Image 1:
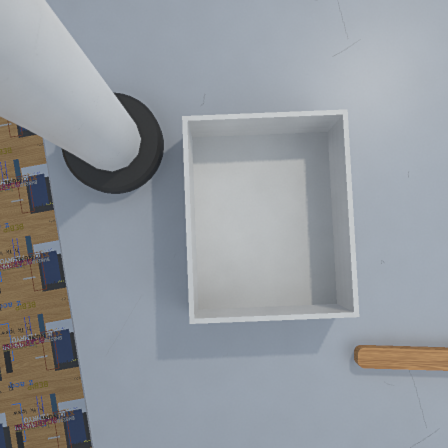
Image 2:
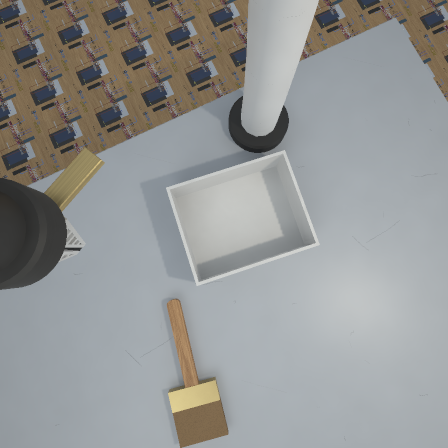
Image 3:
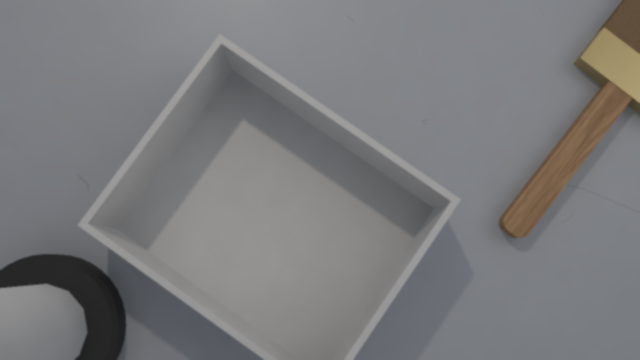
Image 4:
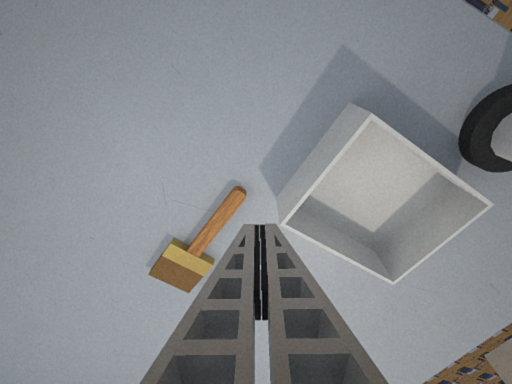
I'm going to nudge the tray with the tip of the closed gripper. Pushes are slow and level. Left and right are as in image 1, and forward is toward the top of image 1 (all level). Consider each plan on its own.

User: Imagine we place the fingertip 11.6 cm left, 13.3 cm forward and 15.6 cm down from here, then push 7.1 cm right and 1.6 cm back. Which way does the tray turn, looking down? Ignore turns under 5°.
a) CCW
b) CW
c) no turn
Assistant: a

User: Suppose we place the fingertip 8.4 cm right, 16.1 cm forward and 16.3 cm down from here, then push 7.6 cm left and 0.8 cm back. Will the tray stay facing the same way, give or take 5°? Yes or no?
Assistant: Yes

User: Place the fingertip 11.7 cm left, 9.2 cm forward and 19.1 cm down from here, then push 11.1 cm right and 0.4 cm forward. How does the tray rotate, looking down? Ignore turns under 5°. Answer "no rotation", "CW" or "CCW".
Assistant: CCW

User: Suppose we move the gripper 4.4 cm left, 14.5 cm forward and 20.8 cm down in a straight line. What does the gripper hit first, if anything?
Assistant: The tray

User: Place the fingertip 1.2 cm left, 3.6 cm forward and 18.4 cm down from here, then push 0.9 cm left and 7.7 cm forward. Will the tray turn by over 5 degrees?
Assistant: Yes.

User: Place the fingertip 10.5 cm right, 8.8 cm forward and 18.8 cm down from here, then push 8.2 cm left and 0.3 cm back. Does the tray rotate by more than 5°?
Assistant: Yes
